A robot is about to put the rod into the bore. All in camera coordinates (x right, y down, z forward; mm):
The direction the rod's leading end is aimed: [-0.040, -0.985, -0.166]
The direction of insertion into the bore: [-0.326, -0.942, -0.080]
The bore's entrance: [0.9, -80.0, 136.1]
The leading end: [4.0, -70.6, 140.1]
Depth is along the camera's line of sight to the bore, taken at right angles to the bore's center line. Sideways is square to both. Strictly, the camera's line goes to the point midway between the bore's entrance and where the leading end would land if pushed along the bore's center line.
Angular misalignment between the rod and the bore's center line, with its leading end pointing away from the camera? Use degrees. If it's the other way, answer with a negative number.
-2.2

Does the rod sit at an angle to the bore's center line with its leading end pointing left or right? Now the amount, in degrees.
right, 17.2 degrees

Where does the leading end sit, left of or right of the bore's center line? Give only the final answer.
left

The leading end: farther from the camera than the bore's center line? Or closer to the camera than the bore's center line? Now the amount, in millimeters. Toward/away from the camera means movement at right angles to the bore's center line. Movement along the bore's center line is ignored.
farther, 3.0 mm
